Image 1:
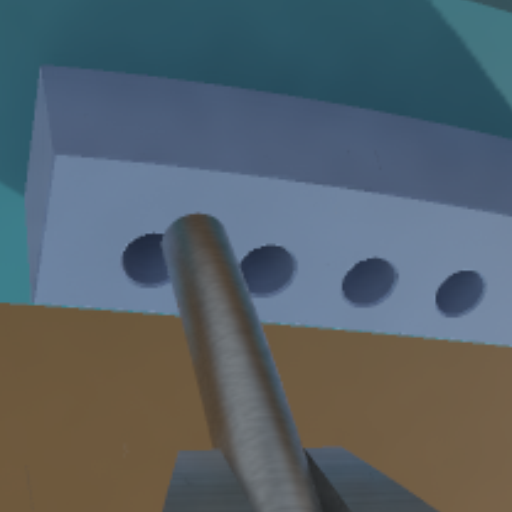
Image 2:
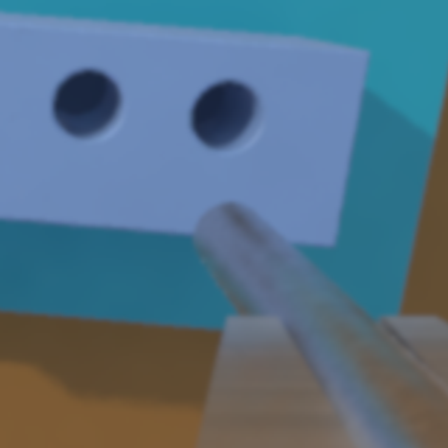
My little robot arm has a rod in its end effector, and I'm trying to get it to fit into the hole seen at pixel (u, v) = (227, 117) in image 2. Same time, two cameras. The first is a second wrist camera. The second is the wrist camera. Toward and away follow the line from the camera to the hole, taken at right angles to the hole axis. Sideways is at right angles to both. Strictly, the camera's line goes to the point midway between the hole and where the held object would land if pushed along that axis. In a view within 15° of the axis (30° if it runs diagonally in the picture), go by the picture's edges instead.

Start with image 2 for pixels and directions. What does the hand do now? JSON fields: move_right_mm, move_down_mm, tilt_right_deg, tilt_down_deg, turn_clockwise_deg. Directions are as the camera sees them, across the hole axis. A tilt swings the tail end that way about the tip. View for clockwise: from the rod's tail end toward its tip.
{"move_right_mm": 2.1, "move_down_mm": -14.3, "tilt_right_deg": 0, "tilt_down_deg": 1, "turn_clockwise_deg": 0}
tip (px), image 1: [194, 241]
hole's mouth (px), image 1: [152, 260]
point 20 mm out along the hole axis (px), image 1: [172, 337]
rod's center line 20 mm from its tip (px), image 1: [223, 331]
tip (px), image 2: [229, 236]
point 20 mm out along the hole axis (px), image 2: [260, 139]
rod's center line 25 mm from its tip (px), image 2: [278, 293]
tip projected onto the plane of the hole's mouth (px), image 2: [207, 210]
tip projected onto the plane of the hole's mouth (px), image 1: [175, 187]
